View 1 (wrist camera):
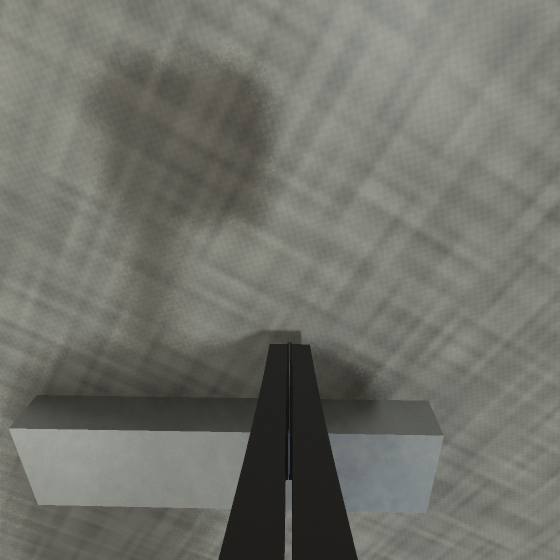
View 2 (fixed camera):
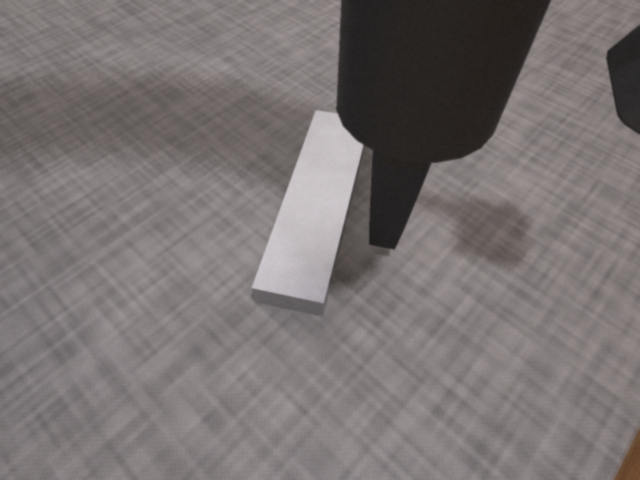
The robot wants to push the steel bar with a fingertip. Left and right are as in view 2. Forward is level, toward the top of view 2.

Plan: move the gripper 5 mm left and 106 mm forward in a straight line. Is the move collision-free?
No.
